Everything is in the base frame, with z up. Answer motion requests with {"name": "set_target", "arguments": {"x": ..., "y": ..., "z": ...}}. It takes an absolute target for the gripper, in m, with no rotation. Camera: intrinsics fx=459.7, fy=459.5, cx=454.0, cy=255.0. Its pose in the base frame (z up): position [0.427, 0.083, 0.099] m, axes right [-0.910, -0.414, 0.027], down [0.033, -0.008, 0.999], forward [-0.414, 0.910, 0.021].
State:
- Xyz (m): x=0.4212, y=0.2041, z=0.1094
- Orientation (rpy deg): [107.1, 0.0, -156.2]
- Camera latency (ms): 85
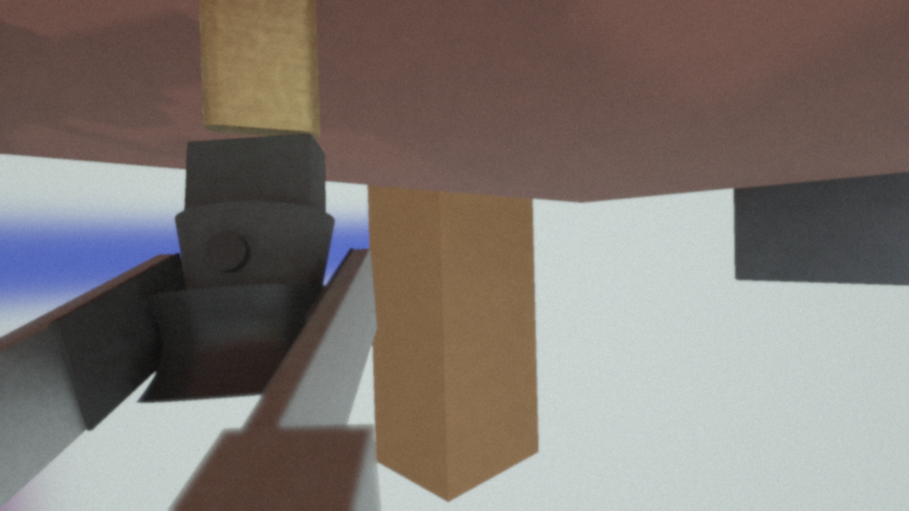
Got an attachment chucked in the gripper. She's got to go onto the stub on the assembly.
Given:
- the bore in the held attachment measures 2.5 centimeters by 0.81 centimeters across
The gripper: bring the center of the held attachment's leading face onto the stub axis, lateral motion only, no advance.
{"name": "set_target", "arguments": {"x": 0.4203, "y": 0.1957, "z": 0.1094}}
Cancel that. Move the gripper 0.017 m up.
{"name": "set_target", "arguments": {"x": 0.4212, "y": 0.2041, "z": 0.1264}}
